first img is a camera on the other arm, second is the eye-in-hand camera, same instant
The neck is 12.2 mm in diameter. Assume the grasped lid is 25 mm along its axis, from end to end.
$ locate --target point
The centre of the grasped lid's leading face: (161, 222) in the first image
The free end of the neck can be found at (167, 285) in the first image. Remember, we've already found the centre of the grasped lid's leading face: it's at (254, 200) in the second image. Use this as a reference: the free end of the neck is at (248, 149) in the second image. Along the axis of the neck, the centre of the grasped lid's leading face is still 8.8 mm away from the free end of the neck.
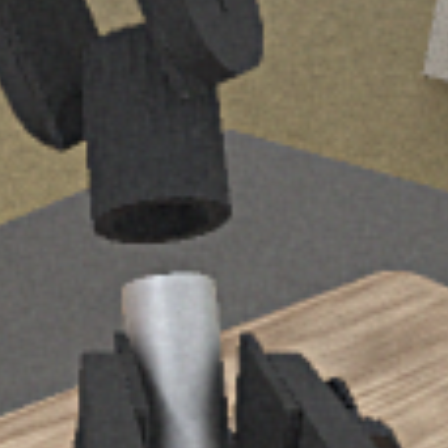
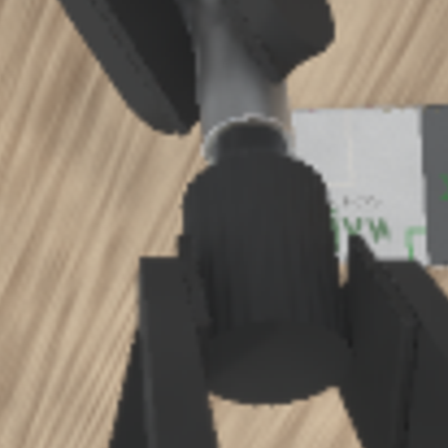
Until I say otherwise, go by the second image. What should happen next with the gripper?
It's lined up and straight, so guide it straight on.
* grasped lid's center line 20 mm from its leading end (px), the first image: (148, 85)
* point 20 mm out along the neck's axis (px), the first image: (154, 144)
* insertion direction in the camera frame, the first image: [0.05, 0.96, -0.26]
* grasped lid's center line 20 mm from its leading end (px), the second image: (268, 331)
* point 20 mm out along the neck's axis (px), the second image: (261, 270)
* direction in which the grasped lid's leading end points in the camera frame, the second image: [-0.01, -0.78, 0.63]
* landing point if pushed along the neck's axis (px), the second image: (248, 149)
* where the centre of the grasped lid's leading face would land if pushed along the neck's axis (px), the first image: (167, 285)
